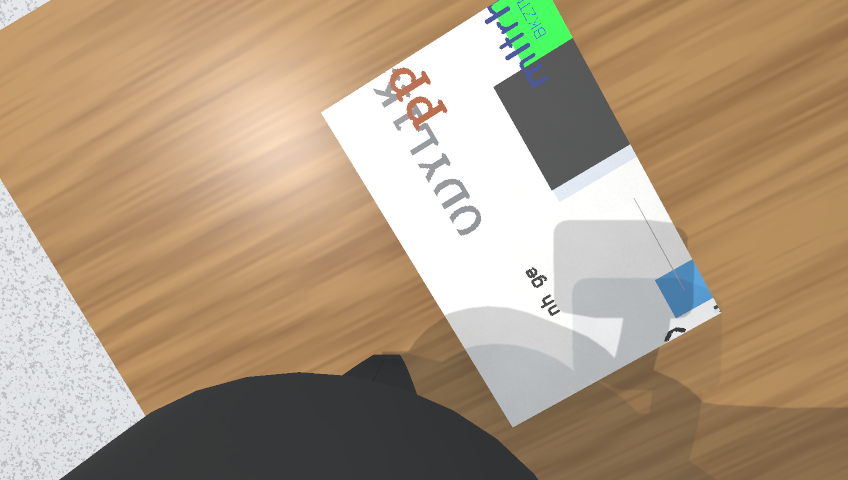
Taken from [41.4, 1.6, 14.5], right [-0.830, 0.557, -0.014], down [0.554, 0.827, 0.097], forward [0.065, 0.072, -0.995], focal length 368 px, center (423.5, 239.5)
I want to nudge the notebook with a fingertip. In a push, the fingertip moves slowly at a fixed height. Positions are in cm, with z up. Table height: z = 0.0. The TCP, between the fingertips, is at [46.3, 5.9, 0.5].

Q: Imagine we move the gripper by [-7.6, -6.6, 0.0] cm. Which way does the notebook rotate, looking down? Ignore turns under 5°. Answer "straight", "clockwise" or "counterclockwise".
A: clockwise

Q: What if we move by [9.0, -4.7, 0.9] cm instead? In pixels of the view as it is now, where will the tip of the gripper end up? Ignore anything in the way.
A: [120, 398]

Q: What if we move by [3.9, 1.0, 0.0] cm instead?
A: [322, 435]
